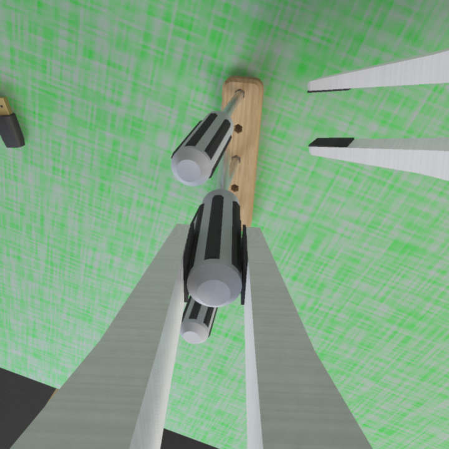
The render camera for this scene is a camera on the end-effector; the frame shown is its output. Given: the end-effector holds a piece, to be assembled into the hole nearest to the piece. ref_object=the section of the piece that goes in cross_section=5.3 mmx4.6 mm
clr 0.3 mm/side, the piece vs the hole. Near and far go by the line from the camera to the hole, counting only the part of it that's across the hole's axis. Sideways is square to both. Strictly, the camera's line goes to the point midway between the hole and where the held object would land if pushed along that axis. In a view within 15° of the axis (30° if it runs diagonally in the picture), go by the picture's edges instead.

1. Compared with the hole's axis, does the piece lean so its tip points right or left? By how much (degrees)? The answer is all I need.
7° left
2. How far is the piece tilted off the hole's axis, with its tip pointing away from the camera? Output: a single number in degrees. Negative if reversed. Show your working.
Tip at (225, 150)
50 mm back along its center line: (222, 184)
If it were straight, that would be at (204, 190)
The difference has a component of 13.0 px toward the camera
At about 2.01 px/mm, that's 13.0 / 2.01 = 6.5 mm
Its rear end leans asin(6.5 / 50) = 7° that way, so its tip points away from the camera
=> 7
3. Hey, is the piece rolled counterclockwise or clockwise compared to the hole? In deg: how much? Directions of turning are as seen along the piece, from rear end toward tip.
Unclear from this view: somewhere between 17° clockwise and 13° counterclockwise. A closer look or another angle would help.
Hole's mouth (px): (237, 128)
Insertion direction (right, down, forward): [0.19, -0.52, 0.83]
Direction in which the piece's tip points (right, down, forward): [0.03, -0.48, 0.88]
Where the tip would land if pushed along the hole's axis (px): (236, 128)
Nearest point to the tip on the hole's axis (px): (226, 150)
